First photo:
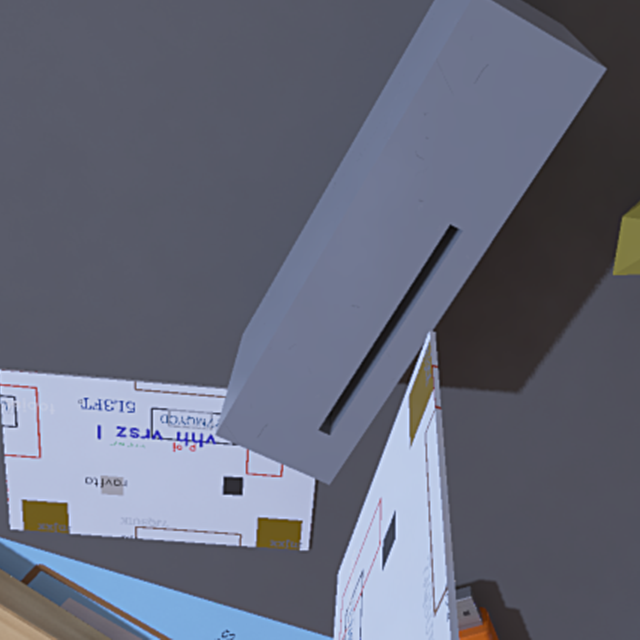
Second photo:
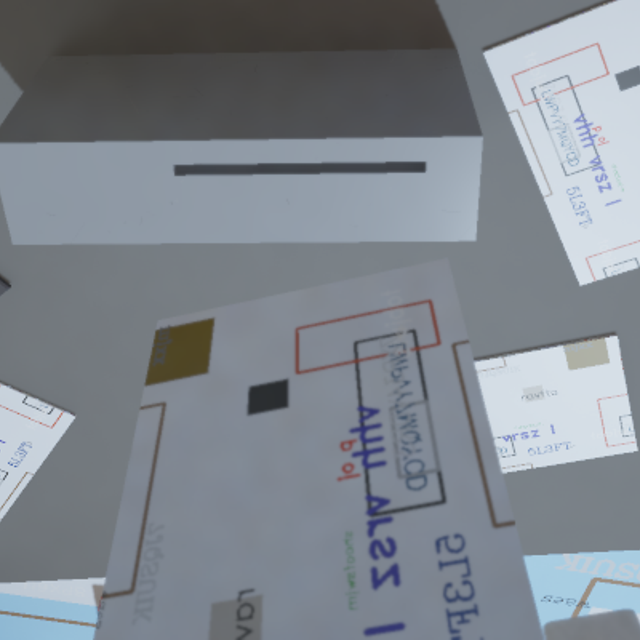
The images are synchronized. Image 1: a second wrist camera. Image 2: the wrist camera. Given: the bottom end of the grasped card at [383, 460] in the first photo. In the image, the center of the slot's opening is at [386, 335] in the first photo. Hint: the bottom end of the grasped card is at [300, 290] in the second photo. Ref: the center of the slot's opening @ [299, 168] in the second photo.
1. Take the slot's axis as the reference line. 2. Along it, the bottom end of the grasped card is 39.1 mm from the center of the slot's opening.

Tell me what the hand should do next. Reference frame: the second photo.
Swing the grasped card's tail end 3 deg left, pivoting on its tip. Twist it 13 deg clockwise, as seen from its tail end. Move the grasped card 2 mm left. Then push it straight in.
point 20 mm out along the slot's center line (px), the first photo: [387, 389]
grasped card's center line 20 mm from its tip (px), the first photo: [381, 551]
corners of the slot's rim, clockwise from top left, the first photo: [450, 224], [463, 230], [330, 435], [317, 430]
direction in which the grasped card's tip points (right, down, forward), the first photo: [-0.01, -0.44, 0.90]
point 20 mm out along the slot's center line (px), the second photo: [295, 224]
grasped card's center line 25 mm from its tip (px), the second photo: [302, 402]
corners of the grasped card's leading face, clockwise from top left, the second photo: [165, 318], [440, 258], [441, 262], [166, 321]
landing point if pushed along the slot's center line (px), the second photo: [307, 168]
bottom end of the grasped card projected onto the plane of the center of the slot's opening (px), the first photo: [382, 341]
